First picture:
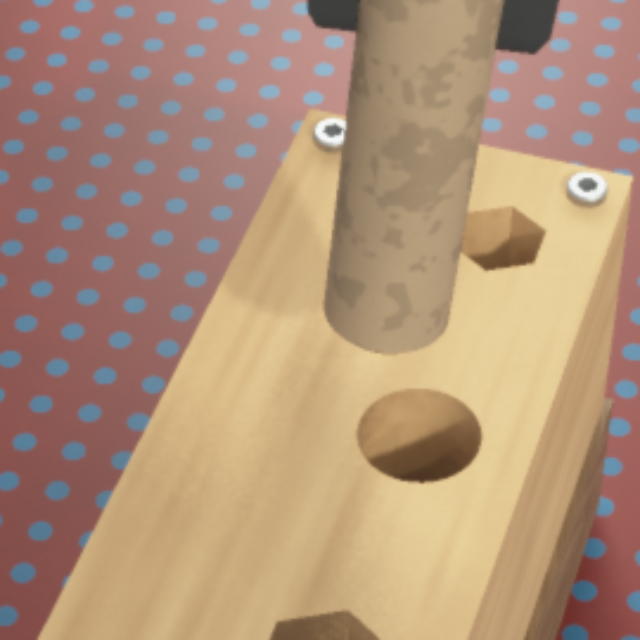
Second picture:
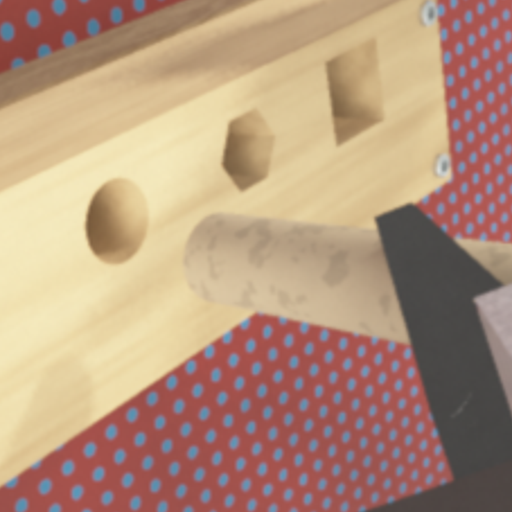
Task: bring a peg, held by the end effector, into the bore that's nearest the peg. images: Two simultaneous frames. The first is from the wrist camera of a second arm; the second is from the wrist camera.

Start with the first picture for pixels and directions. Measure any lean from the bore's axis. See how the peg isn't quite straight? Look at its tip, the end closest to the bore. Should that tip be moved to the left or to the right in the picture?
Right
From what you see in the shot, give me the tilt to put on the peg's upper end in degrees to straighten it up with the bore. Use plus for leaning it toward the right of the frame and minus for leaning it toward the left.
-5°
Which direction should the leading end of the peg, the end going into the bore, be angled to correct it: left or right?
right
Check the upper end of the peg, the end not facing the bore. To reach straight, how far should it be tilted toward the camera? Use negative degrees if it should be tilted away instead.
5°
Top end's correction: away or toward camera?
toward
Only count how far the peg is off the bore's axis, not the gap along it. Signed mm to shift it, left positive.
-5 mm
